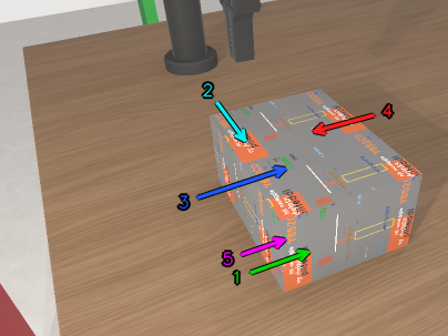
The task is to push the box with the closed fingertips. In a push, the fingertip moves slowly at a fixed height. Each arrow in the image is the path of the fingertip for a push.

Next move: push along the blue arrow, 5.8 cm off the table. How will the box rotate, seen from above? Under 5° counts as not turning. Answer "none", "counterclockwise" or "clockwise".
none
